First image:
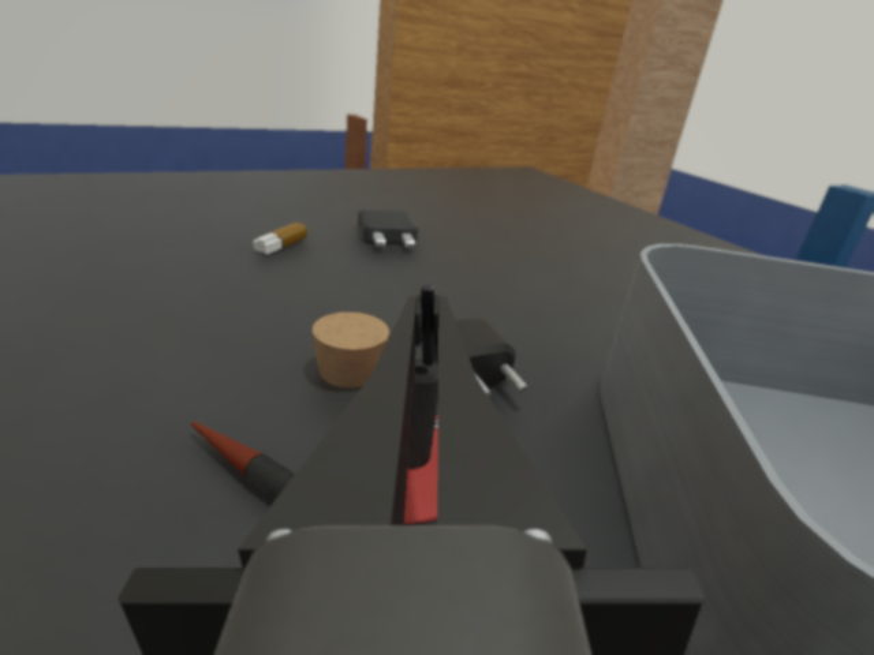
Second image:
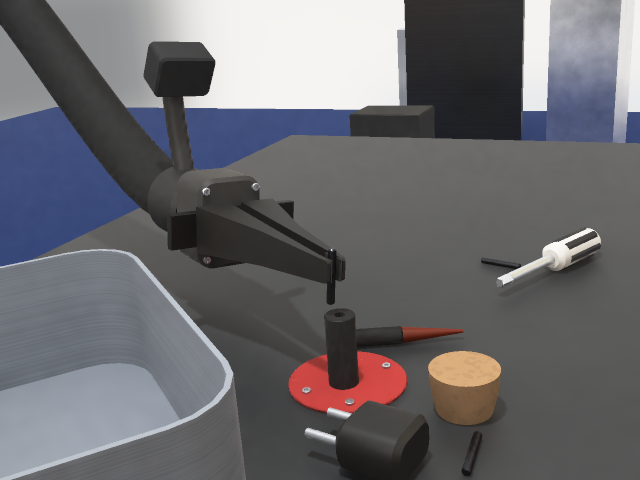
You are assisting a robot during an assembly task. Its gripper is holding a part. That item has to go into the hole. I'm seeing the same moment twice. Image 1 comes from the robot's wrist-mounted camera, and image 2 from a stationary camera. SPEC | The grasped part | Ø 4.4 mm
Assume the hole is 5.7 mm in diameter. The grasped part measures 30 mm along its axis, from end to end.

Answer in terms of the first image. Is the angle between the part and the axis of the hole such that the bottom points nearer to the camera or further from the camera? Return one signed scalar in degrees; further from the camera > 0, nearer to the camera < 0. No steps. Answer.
1

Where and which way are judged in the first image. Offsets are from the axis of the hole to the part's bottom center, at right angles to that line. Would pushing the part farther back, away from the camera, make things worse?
No

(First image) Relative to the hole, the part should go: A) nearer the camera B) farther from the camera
B

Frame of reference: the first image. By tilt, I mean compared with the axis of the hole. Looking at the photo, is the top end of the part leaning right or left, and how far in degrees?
Left, 7°

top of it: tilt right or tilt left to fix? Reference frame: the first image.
right
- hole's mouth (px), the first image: [420, 369]
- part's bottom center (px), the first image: [428, 363]
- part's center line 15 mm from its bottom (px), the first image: [427, 326]
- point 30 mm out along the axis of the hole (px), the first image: [429, 294]
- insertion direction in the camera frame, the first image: [-0.12, 0.88, 0.47]
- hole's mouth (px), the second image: [339, 314]
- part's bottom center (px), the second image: [330, 303]
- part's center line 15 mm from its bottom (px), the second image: [331, 276]
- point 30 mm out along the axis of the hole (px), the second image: [336, 260]
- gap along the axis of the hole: 5.4 mm
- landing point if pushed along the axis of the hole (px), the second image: [331, 313]
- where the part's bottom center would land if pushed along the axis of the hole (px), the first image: [426, 376]
